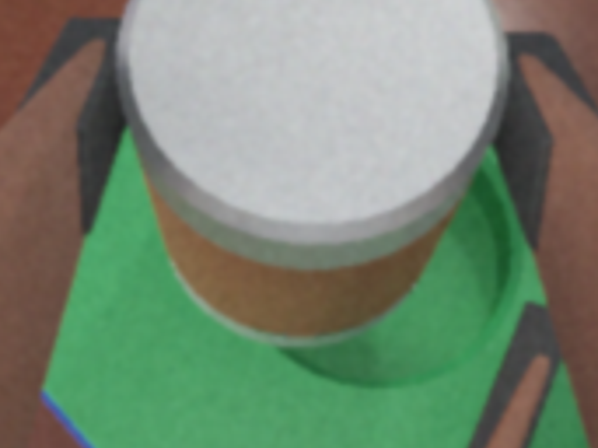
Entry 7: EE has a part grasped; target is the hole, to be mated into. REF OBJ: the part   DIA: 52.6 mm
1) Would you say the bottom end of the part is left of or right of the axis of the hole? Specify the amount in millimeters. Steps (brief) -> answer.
Bottom at (298, 210), hole at (374, 235)
Gap along the axis ≈ 11.5 mm
Pushed straight in, it lands at (297, 228)
Its miss has a component of 77.2 px left
Scale that way ≈ 4.96 px/mm
Offset = 77.2 / 4.96 = 15.6 mm
Final answer: left, 15.6 mm

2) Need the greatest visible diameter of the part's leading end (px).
252 px

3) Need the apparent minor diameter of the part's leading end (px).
241 px

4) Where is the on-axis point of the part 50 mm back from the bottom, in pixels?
(308, 105)

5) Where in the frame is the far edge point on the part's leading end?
(323, 98)

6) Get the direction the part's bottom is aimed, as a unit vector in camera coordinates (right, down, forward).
[-0.02, 0.43, 0.90]

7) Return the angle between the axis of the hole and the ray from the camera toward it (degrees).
18°
